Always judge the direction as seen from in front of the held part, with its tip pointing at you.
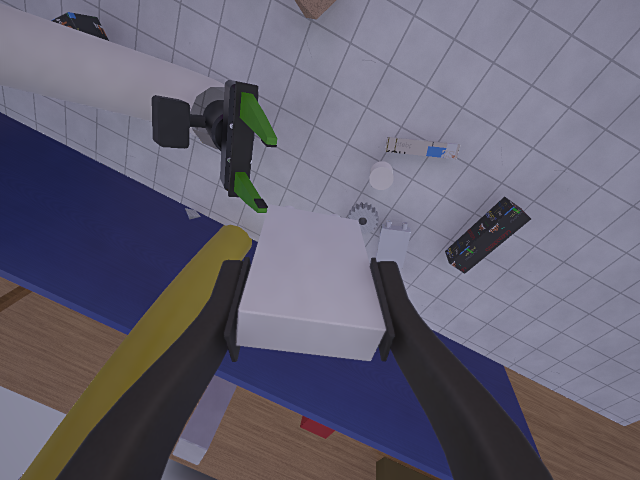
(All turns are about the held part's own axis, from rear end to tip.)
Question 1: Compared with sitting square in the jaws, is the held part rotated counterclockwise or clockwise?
Counterclockwise
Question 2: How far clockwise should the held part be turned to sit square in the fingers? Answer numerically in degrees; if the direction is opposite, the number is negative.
+11
